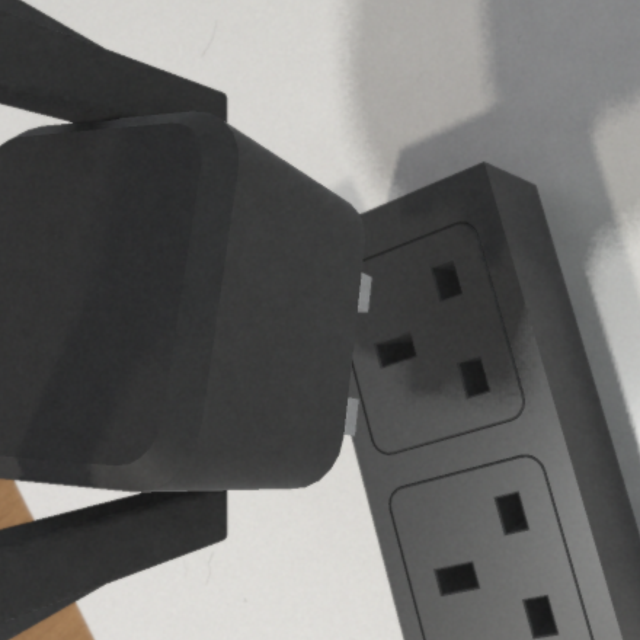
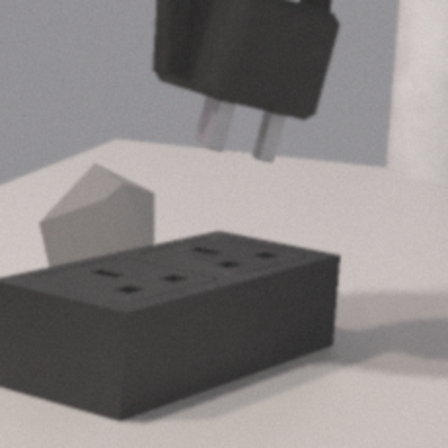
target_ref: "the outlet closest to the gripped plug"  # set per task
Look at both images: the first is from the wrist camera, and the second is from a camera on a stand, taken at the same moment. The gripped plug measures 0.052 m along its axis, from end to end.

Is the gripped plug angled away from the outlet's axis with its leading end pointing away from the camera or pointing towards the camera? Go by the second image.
towards

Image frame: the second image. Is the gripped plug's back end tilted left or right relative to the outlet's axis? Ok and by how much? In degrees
11 degrees right

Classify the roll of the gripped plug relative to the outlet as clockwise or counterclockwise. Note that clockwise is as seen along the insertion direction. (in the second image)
clockwise

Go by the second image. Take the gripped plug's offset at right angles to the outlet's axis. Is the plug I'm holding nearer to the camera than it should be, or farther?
It's farther than it should be.

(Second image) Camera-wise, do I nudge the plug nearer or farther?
nearer
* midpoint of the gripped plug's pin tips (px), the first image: (309, 354)
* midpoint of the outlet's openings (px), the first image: (423, 340)
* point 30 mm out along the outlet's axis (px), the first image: (344, 345)
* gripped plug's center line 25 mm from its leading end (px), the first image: (216, 329)
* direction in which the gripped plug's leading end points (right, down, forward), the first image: [0.31, 0.20, 0.93]
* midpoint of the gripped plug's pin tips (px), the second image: (219, 148)
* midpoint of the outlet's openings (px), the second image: (224, 254)
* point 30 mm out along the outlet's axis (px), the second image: (230, 165)
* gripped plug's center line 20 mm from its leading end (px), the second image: (235, 89)
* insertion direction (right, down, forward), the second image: [-0.08, 0.98, 0.20]
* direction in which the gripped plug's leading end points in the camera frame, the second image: [-0.26, 0.96, 0.12]
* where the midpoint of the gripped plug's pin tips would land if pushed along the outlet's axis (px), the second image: (212, 252)
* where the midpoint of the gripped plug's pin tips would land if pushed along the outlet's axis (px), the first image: (406, 347)

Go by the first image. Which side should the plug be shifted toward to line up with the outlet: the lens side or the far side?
the lens side

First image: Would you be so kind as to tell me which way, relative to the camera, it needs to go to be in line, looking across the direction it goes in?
Toward the camera
